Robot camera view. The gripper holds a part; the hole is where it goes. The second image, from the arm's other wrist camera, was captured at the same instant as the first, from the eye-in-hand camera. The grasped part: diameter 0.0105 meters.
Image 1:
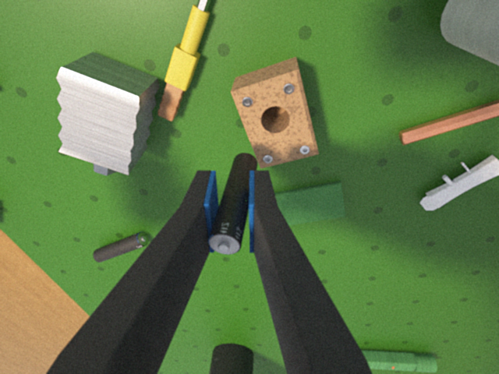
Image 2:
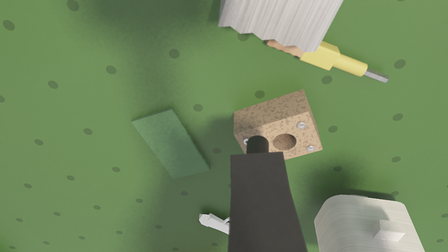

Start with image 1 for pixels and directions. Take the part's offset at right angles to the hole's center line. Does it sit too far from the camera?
Yes.

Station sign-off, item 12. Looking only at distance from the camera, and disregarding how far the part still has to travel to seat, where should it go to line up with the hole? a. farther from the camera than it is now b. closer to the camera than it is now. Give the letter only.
b

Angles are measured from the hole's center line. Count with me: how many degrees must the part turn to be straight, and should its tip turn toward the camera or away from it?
3 degrees, away from the camera.

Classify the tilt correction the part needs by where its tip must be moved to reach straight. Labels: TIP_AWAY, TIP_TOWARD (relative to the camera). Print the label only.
TIP_AWAY

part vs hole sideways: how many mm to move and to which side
11 mm, right

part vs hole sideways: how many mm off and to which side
11 mm, left

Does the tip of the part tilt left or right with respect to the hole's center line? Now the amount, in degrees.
Right, 4°

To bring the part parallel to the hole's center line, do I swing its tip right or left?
Left
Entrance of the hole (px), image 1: (275, 120)
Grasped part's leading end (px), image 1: (245, 162)
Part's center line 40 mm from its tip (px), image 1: (226, 234)
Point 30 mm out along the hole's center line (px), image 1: (275, 157)
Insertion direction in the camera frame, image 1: [0.07, -0.61, 0.79]
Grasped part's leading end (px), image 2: (257, 143)
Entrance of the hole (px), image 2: (284, 142)
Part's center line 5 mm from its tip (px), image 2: (257, 150)
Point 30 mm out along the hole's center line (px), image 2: (290, 188)
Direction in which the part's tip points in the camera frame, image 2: [0.09, -0.60, 0.79]
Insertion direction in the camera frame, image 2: [0.04, -0.66, 0.75]
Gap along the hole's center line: 12 mm
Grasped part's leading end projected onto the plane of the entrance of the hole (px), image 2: (256, 126)
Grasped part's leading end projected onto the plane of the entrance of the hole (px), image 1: (247, 147)

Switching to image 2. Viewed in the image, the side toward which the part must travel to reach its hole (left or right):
Right

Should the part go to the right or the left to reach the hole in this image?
The right
